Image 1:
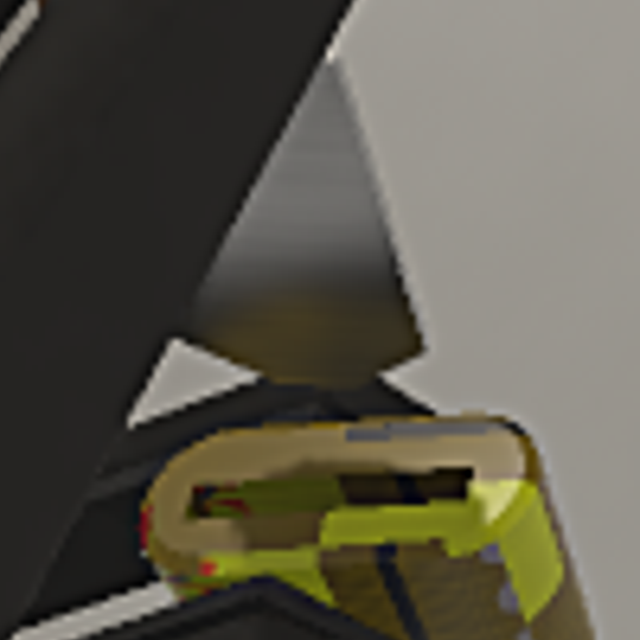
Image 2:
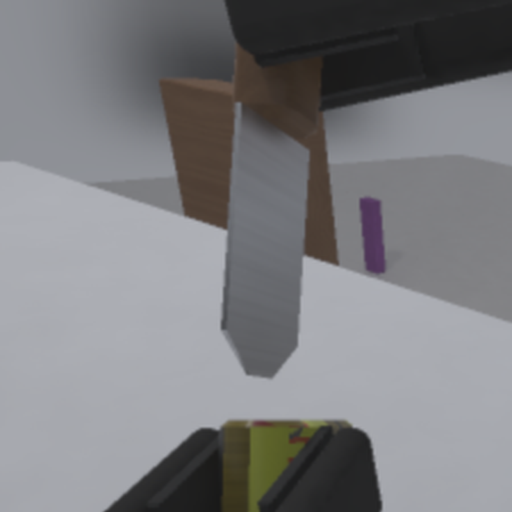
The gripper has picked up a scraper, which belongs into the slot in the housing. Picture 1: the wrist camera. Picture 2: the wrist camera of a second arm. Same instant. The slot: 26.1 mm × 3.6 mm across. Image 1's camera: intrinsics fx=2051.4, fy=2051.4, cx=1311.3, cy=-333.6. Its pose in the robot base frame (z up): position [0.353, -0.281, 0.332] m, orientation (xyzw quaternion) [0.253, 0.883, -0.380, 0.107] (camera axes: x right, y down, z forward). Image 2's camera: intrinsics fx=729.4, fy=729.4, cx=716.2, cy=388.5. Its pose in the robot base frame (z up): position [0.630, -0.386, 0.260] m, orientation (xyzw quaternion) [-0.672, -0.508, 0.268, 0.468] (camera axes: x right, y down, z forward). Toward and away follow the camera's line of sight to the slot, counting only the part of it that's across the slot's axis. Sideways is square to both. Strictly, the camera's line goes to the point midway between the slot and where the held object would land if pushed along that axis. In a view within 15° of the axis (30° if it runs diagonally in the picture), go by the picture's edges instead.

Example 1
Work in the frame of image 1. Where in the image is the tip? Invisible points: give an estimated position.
(317, 382)
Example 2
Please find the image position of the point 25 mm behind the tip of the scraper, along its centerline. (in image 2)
(267, 258)
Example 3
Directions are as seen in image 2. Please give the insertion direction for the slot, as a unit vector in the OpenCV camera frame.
[0.00, 1.00, -0.04]
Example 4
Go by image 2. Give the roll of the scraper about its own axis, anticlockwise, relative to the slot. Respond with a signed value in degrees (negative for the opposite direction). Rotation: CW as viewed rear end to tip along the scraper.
-7
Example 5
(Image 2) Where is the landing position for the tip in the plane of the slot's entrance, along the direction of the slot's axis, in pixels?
(258, 419)
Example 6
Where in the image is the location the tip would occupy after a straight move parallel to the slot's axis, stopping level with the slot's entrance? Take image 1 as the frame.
(338, 429)
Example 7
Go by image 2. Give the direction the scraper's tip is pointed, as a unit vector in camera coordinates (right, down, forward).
[-0.01, 1.00, -0.08]
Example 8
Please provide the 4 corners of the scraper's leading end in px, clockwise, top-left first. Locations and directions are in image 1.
(279, 377), (358, 382), (356, 387), (277, 383)
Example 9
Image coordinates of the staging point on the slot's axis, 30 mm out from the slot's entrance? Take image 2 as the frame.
(298, 276)
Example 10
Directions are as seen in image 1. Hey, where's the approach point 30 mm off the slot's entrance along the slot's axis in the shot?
(253, 323)
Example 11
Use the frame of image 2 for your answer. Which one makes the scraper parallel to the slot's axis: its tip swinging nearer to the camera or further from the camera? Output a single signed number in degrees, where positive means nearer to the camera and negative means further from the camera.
-1
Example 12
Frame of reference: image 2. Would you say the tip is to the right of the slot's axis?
no
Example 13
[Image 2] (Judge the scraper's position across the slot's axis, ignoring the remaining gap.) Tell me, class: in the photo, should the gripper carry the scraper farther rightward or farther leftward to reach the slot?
It should carry it farther rightward.
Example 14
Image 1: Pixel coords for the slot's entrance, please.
(330, 493)
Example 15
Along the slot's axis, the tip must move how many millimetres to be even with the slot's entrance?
8.8 mm
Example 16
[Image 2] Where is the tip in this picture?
(259, 377)
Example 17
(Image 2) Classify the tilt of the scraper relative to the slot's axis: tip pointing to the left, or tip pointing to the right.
left
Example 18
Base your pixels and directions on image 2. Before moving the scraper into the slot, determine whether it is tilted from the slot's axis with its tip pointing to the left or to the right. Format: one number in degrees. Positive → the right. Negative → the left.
-2
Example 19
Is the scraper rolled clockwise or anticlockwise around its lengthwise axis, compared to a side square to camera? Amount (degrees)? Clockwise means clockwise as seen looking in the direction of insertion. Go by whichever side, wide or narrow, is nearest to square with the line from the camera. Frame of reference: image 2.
33° clockwise
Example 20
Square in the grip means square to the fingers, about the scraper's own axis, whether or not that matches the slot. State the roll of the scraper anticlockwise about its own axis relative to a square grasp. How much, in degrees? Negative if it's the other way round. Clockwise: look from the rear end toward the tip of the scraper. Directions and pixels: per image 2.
-5
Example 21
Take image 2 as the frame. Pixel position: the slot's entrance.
(295, 419)
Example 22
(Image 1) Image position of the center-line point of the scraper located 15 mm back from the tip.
(285, 299)
